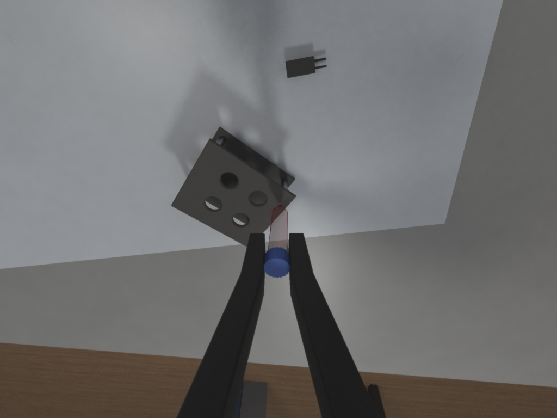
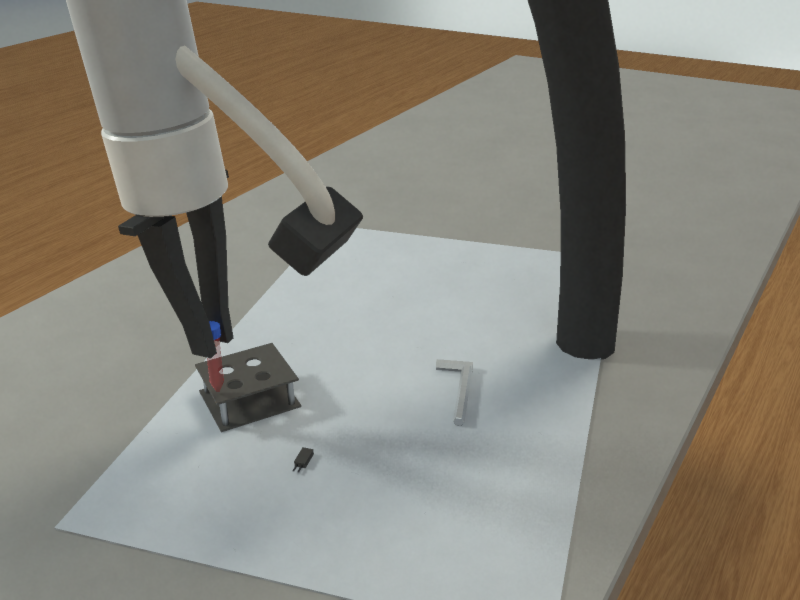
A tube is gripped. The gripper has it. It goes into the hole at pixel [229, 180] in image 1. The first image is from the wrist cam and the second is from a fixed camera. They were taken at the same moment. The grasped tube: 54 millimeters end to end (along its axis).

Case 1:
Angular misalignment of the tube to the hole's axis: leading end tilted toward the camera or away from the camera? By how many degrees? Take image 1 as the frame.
2° away
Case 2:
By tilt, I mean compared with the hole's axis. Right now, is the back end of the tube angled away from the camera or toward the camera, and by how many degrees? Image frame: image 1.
Toward the camera, 2 degrees
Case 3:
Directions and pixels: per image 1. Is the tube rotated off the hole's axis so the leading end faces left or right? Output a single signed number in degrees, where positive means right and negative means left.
1
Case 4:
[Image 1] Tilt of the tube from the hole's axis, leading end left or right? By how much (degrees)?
1° right
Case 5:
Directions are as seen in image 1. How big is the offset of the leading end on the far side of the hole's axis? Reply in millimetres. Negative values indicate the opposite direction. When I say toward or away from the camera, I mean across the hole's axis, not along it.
9
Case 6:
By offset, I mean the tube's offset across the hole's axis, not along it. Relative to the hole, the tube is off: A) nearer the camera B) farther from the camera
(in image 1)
B
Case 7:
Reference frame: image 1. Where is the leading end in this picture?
(280, 206)
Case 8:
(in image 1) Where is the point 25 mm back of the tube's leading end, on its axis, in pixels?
(278, 229)
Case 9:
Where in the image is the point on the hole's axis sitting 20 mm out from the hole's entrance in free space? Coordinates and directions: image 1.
(221, 197)
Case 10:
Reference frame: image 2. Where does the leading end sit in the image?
(218, 391)
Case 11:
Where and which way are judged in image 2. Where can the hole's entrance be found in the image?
(263, 375)
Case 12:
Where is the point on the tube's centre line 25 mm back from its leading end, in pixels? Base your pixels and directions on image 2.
(214, 362)
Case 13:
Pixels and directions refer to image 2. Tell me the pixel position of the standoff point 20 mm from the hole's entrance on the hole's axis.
(260, 352)
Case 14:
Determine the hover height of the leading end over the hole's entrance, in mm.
2
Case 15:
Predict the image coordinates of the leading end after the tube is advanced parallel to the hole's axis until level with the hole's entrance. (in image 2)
(218, 393)
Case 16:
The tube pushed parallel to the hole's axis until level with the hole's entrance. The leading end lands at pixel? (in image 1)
(280, 204)
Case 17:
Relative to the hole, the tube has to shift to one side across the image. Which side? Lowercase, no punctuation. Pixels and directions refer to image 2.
right
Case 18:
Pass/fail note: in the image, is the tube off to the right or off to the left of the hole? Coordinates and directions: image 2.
Off to the left
